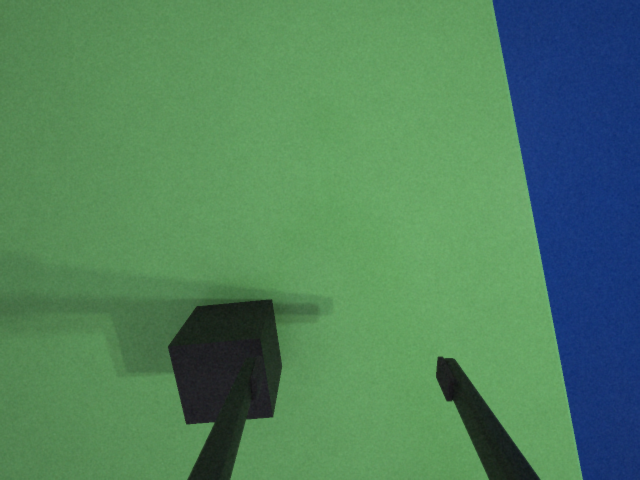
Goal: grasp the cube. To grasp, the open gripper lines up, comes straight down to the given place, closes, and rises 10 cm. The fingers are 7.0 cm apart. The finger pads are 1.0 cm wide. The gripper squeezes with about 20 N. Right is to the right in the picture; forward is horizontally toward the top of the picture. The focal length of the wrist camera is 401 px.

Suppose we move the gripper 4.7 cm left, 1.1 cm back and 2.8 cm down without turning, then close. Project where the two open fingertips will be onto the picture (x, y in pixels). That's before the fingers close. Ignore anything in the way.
(174, 353) and (319, 353)

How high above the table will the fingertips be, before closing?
2.1 cm

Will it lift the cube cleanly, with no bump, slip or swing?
Yes.
